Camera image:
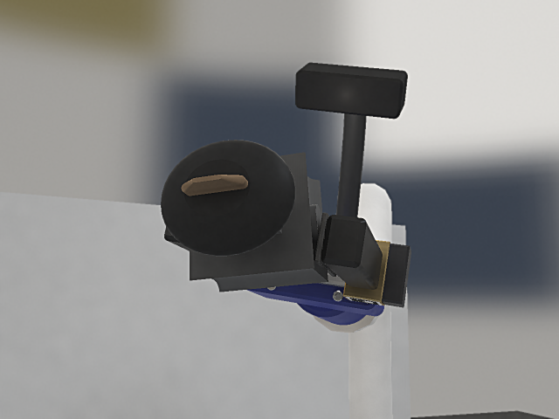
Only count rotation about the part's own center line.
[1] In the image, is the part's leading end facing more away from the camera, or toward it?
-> Toward
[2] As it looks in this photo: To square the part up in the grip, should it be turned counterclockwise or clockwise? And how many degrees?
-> Clockwise, 14.4 degrees
